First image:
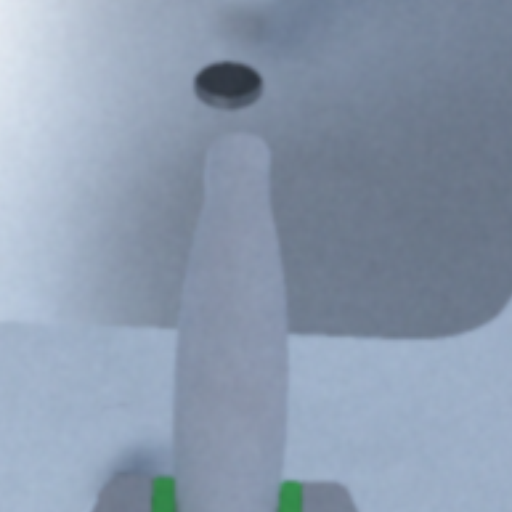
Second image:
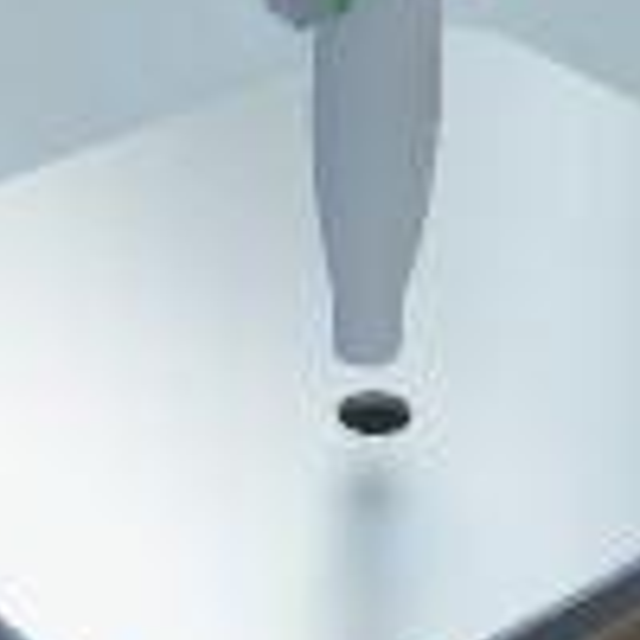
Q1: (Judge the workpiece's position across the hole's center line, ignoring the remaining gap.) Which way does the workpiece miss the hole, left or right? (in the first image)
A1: right
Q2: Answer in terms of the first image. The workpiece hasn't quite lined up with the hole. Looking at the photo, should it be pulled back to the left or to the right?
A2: It should be pulled back to the left.
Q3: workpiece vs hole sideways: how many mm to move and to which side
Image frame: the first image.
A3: 1 mm, left
